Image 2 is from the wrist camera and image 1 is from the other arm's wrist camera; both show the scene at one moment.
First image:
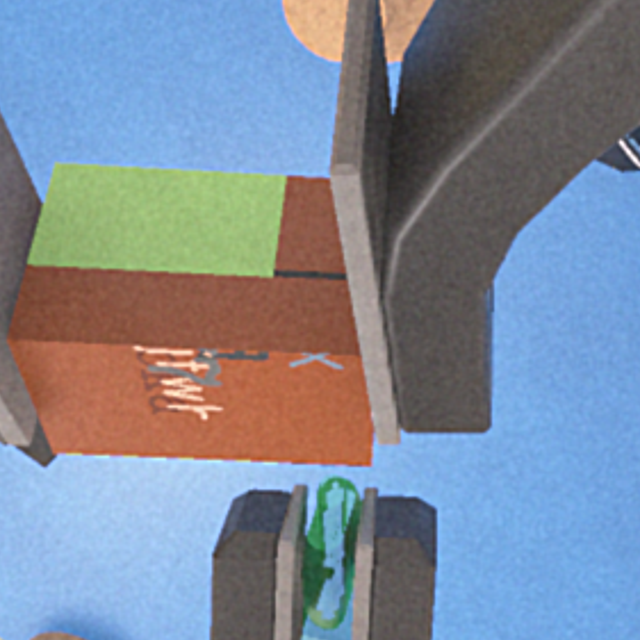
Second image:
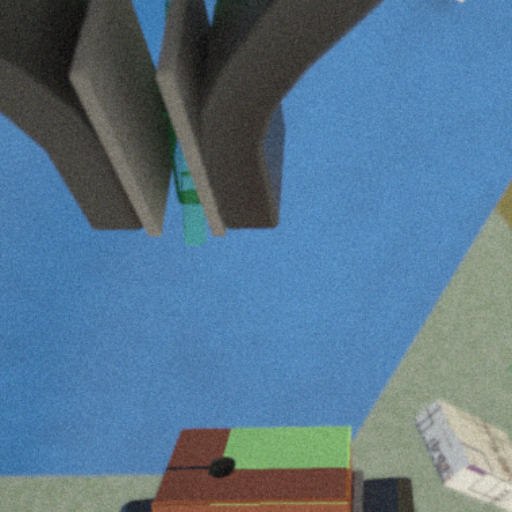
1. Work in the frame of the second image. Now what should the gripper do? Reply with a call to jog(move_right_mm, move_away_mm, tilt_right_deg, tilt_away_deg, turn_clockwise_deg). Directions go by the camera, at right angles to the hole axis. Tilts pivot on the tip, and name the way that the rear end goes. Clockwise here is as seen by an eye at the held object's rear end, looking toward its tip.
jog(0.9, -6.6, -2, -4, 12)
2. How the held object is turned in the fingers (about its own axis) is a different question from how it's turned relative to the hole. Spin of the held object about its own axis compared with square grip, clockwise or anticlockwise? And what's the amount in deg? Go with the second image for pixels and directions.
12° anticlockwise
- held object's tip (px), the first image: (331, 490)
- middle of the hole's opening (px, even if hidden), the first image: (283, 391)
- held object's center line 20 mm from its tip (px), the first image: (333, 560)
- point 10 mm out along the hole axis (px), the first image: (290, 452)
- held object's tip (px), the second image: (195, 241)
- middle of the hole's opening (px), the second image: (222, 467)
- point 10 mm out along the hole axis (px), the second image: (216, 399)
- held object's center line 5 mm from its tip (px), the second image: (193, 203)
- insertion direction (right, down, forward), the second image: [0.03, 0.96, 0.27]
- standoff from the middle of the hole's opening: 28.9 mm
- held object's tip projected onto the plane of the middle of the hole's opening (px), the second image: (212, 438)
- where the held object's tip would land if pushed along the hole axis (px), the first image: (321, 328)
